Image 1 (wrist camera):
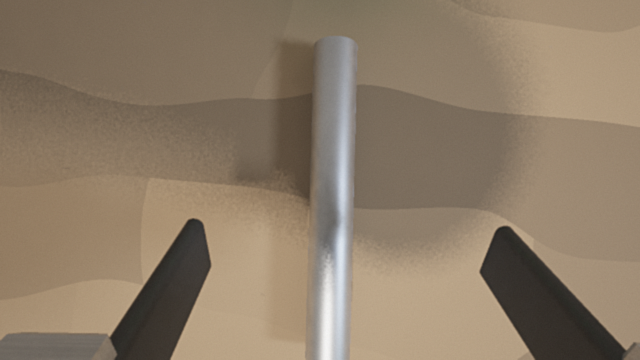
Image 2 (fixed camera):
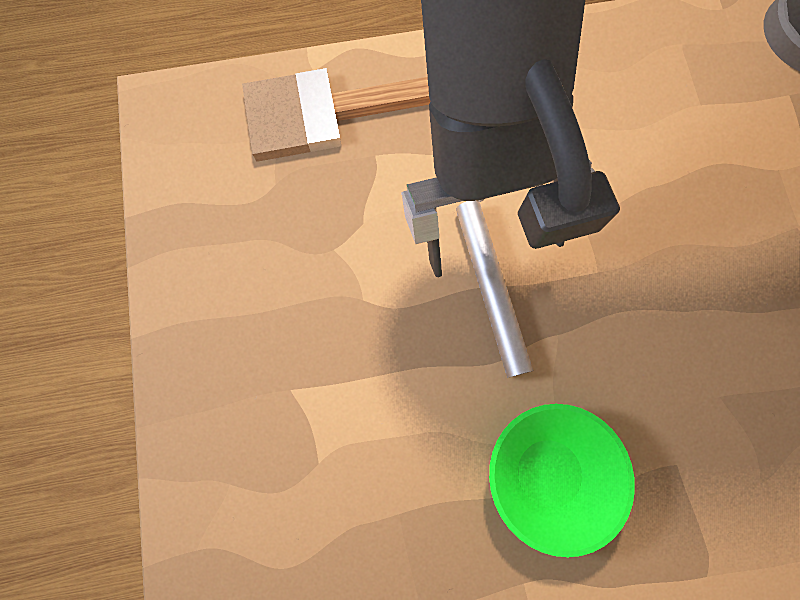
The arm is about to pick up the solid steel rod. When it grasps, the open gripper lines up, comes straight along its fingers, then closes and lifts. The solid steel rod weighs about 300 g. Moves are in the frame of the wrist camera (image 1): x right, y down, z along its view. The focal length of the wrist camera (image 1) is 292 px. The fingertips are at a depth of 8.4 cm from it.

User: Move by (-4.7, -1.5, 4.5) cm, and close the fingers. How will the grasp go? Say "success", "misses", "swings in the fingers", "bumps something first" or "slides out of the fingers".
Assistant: bumps something first

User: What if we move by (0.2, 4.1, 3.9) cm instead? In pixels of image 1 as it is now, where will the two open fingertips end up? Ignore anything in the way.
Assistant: (249, 320) and (437, 323)

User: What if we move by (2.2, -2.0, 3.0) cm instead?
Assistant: (296, 175) and (497, 180)

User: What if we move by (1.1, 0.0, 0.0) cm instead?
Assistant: (249, 243) and (524, 249)

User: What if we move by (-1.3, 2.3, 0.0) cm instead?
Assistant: (163, 325) and (439, 330)
